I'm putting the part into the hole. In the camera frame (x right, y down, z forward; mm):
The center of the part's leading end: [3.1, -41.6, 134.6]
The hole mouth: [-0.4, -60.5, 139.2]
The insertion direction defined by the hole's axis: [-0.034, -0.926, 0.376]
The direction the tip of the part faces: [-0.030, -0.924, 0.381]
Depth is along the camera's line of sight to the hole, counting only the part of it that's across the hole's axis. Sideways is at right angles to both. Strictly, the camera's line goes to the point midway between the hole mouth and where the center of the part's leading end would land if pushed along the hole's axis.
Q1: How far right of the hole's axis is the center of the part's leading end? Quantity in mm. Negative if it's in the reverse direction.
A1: +2.7
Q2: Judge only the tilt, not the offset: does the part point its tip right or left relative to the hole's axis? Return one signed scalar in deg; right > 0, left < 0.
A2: 0
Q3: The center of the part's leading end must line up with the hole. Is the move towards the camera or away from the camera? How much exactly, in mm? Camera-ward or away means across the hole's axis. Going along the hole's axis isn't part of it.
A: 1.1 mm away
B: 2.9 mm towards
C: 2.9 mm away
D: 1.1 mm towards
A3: B
